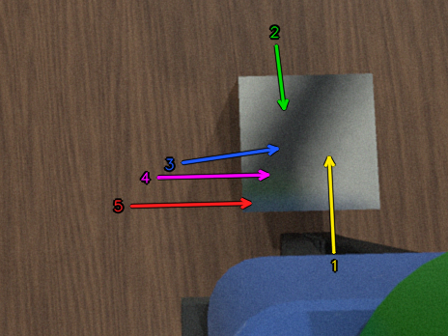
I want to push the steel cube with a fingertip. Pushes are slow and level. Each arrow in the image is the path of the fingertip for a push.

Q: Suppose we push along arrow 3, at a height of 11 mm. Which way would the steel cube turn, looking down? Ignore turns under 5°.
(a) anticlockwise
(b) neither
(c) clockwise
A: b
